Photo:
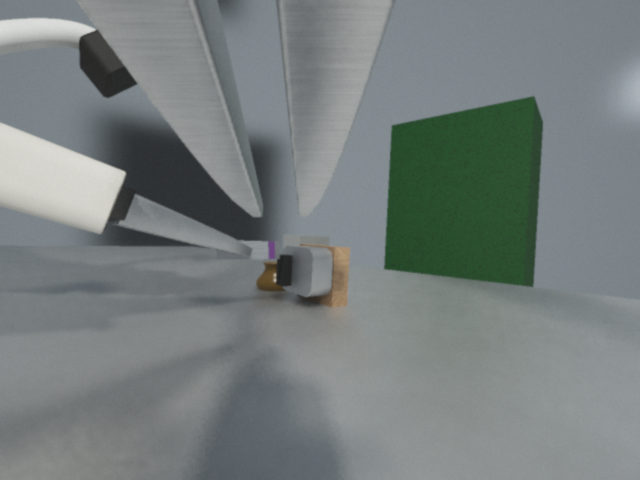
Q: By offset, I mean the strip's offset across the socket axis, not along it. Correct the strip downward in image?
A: Yes
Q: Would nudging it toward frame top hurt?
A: Yes
